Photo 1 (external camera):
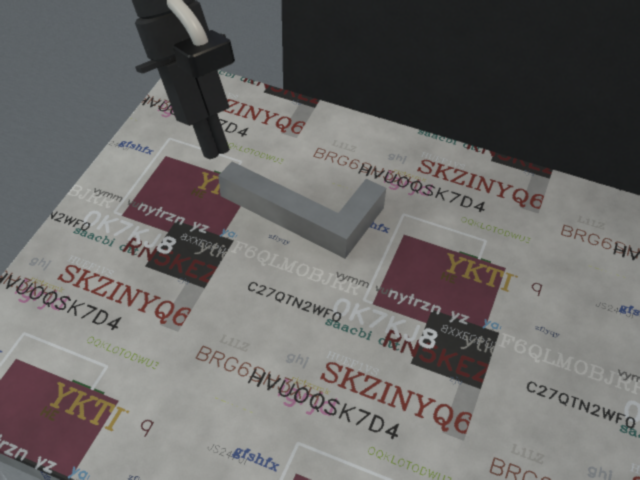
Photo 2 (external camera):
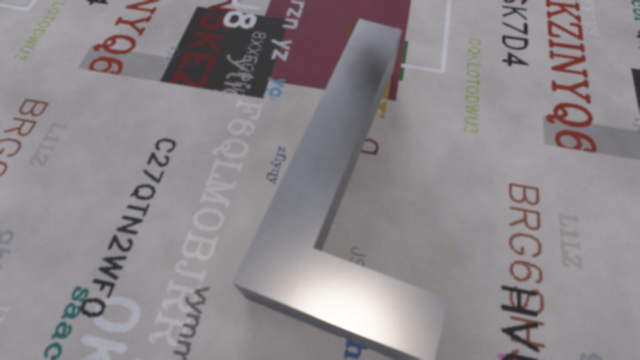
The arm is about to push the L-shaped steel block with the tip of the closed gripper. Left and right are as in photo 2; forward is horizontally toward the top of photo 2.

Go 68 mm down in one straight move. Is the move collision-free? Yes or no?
No
